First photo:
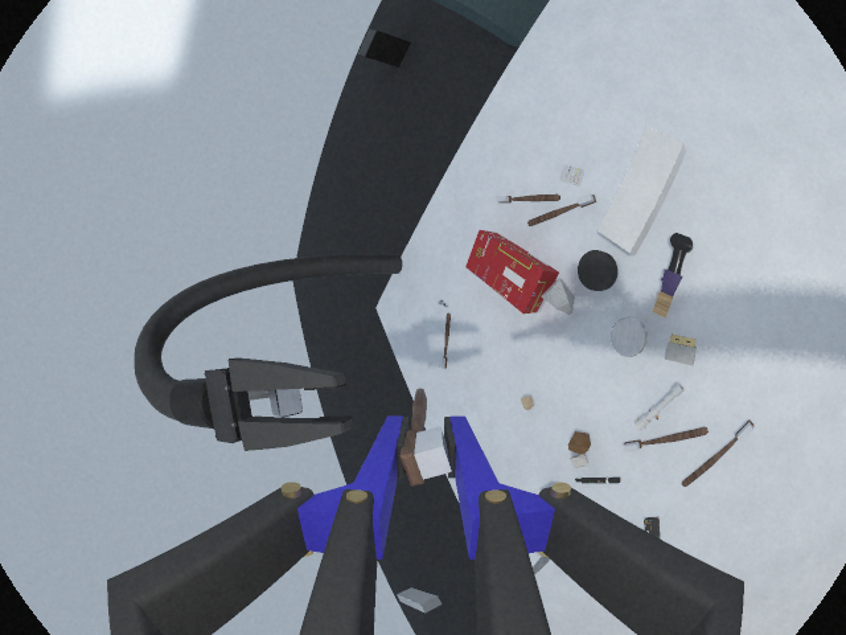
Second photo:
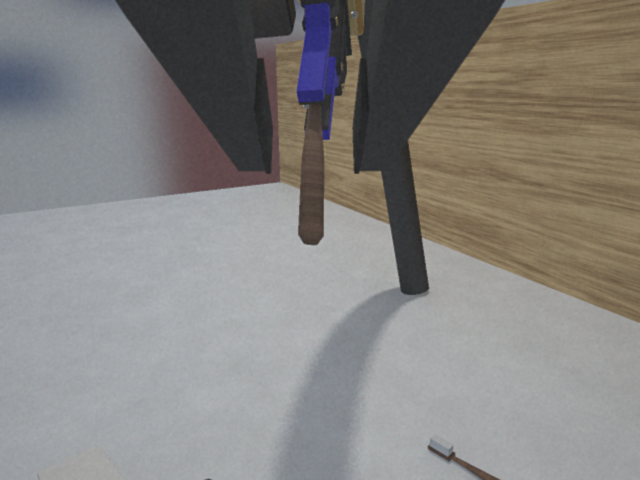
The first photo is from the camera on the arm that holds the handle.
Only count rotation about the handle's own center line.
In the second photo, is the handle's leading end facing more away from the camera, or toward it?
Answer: toward

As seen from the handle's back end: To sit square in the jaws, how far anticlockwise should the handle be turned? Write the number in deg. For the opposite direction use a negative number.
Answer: -17

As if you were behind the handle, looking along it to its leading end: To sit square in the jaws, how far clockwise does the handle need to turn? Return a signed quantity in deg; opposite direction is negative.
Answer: 17
